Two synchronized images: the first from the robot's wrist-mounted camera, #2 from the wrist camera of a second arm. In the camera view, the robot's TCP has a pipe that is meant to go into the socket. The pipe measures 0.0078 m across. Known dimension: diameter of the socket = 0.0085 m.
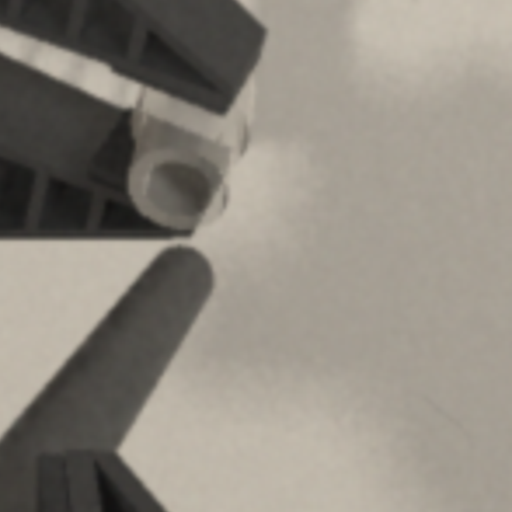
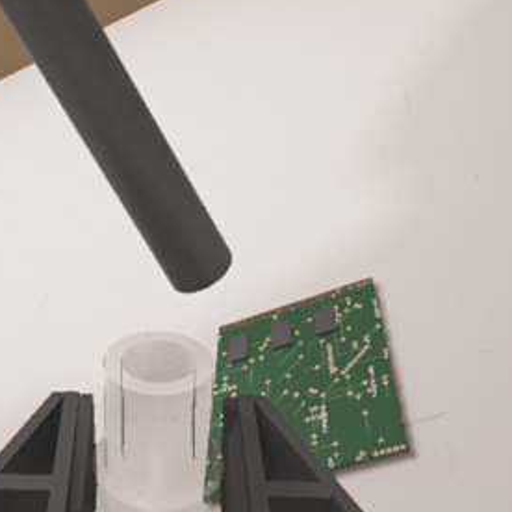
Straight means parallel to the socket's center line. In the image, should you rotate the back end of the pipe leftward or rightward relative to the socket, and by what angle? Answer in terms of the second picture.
Rightward, 27°
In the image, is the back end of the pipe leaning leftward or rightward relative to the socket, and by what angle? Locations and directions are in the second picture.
Leftward, 27°
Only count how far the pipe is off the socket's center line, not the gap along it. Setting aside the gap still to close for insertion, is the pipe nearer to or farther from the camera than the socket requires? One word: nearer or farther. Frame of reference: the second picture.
farther
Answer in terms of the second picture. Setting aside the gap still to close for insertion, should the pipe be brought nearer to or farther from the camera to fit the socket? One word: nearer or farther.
nearer
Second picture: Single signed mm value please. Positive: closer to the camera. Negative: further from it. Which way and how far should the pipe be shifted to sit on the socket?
3
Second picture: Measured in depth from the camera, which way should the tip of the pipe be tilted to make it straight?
Toward the camera
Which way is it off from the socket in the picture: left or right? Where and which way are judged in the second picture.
Right
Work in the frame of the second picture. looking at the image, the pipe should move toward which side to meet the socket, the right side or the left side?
the left side
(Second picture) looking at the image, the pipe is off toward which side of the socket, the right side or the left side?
the right side
